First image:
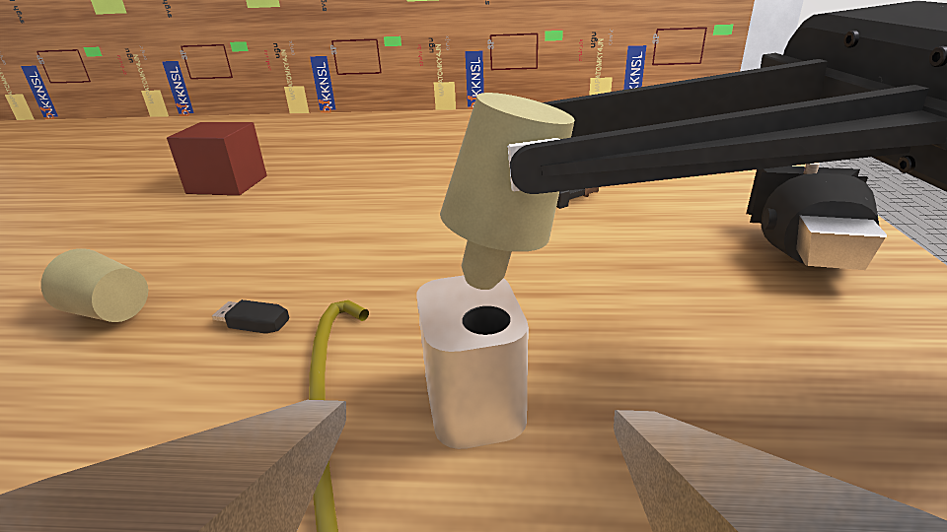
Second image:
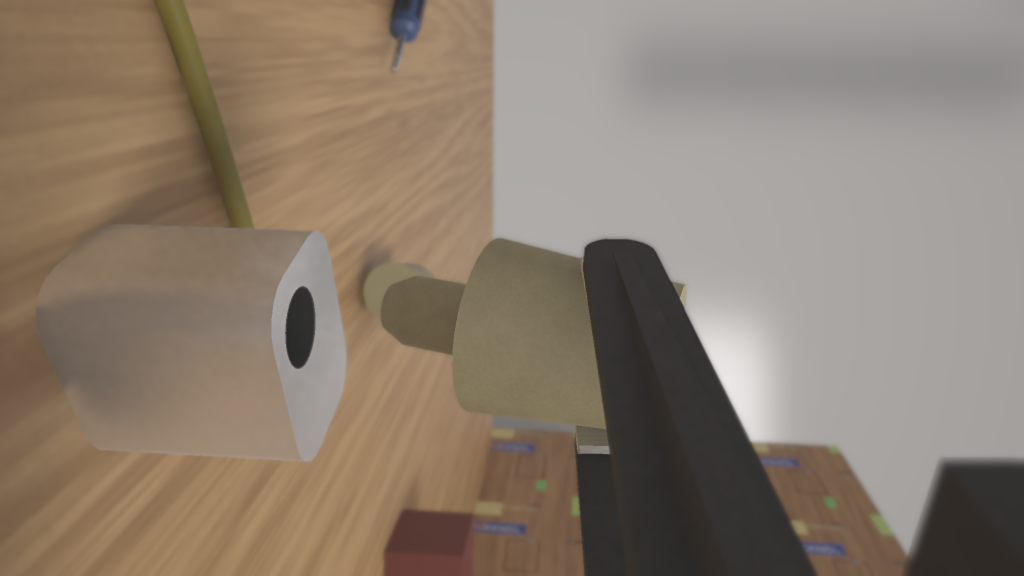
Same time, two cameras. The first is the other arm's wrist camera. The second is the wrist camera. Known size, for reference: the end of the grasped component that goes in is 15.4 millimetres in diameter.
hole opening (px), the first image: (486, 319)
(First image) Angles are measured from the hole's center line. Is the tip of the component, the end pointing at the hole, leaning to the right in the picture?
No
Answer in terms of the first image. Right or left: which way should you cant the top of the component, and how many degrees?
Left, 15 degrees
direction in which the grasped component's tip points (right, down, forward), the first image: [-0.21, 0.86, 0.47]
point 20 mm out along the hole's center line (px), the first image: (484, 274)
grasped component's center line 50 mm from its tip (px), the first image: (516, 142)
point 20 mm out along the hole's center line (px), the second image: (390, 331)
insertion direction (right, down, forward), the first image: [0.04, 0.86, 0.51]
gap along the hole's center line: 20.2 mm
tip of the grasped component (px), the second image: (392, 306)
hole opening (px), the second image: (301, 327)
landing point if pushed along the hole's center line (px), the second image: (301, 303)
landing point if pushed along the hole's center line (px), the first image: (482, 328)
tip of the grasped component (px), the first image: (480, 281)
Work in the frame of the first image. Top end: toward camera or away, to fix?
toward
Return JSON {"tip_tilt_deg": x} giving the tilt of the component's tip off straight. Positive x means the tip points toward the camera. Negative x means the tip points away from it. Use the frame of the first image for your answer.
{"tip_tilt_deg": 2}
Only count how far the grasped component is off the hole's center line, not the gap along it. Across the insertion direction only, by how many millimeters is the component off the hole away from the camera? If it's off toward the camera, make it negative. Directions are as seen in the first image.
-5.1 mm
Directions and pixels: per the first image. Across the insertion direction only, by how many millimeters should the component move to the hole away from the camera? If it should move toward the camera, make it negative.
+5.1 mm
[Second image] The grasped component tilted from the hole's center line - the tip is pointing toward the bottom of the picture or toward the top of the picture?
up
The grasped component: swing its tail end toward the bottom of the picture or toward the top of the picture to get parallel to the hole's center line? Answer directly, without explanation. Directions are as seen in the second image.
up
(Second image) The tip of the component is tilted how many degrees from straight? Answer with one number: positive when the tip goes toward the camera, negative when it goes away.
-13°
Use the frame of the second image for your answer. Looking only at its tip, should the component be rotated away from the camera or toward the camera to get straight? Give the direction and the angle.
Toward the camera, 13°
